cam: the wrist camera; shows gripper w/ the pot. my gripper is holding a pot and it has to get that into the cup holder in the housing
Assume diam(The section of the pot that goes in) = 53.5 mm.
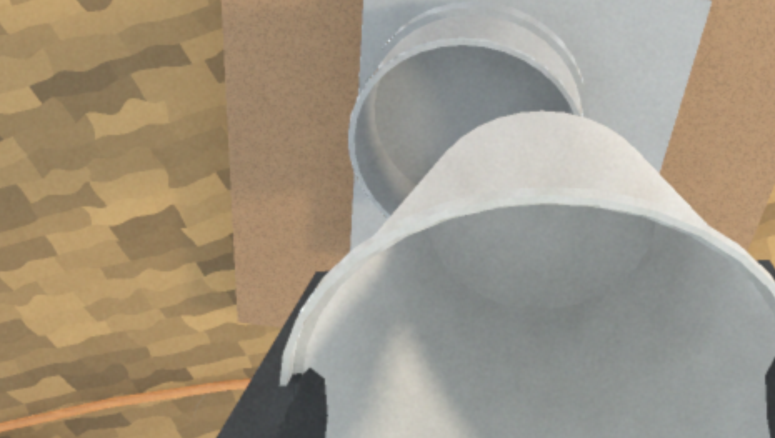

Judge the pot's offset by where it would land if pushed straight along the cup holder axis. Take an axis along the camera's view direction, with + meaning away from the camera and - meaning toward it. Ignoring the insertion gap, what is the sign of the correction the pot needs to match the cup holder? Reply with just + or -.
-

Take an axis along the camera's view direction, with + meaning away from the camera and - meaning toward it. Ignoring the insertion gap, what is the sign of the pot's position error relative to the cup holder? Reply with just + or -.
+

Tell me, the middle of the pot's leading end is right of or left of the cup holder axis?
Right

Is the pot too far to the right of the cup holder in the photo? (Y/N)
Y
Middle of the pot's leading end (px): [541, 218]
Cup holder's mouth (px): [468, 153]
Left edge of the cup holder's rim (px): [354, 143]
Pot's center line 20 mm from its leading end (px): [543, 279]

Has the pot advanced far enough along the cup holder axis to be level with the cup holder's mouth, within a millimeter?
No
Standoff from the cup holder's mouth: 20.2 mm
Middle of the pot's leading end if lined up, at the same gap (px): [459, 196]
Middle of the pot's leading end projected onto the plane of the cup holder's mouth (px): [540, 173]
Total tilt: 0 degrees
